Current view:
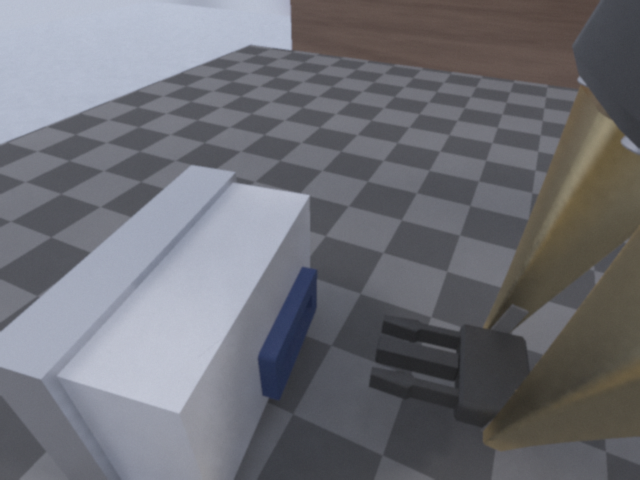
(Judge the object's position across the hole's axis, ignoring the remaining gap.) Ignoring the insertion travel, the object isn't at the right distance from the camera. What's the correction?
Move it farther from the camera.
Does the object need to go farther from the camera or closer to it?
Farther from the camera, by 4.0 mm.
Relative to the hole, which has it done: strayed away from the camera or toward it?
toward
